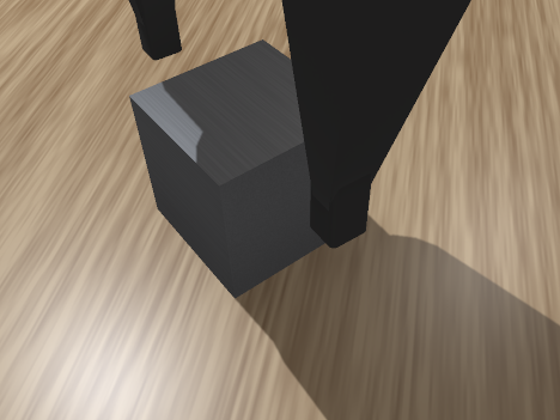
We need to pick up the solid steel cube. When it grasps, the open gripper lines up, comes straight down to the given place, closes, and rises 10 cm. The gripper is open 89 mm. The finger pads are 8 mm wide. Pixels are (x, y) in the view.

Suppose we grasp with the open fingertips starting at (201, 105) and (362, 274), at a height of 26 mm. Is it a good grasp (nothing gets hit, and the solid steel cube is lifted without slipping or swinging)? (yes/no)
yes
